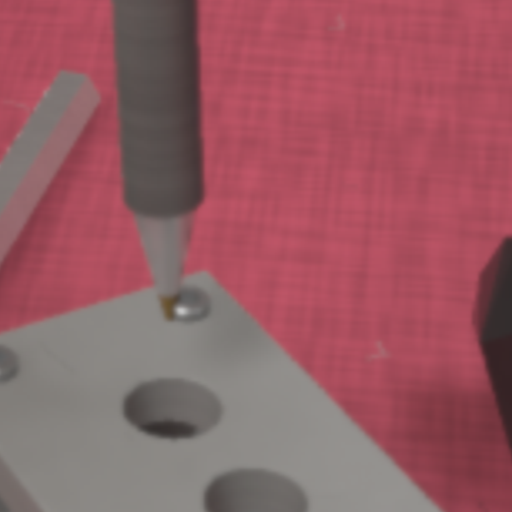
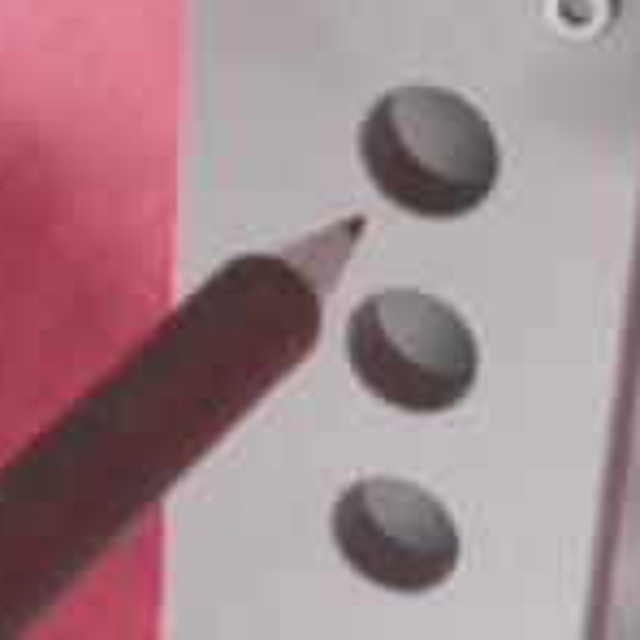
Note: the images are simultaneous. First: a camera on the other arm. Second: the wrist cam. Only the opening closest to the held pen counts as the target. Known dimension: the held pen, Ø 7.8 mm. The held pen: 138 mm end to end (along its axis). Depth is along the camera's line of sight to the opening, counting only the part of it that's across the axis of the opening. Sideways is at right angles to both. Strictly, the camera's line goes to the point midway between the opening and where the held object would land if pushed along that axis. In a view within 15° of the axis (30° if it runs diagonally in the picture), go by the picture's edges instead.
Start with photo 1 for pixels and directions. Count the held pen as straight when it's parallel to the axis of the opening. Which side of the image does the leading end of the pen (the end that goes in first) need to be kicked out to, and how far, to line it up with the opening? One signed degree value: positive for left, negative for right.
4°

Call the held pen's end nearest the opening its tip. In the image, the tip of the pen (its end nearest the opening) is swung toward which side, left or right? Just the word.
right
